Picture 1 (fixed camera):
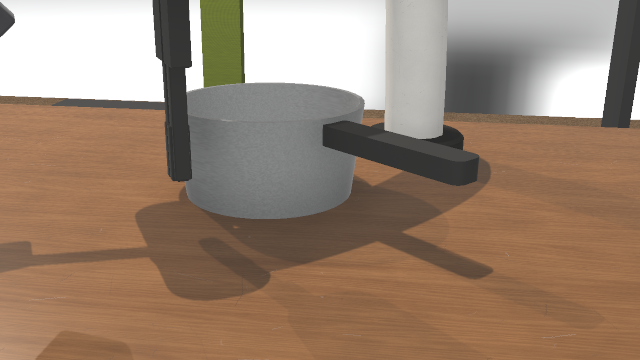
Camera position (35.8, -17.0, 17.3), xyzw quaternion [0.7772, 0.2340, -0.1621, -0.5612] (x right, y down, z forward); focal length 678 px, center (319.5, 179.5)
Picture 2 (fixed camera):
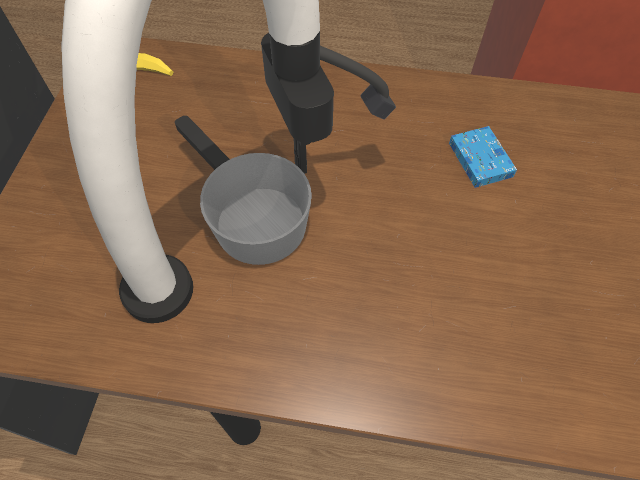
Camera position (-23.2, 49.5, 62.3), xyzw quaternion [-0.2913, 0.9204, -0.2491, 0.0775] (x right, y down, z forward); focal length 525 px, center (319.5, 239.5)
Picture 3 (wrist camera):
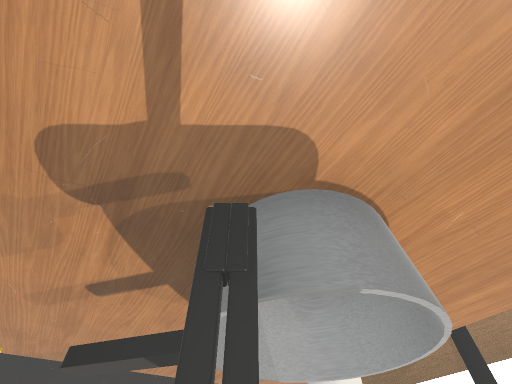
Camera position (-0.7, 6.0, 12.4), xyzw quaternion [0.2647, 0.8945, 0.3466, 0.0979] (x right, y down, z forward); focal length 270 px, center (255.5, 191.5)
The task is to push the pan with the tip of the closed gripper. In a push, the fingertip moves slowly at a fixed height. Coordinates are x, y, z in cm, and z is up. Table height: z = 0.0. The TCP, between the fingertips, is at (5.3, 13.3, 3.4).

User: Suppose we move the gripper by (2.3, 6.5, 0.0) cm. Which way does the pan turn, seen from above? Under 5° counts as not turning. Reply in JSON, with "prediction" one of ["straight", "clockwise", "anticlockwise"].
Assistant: {"prediction": "anticlockwise"}
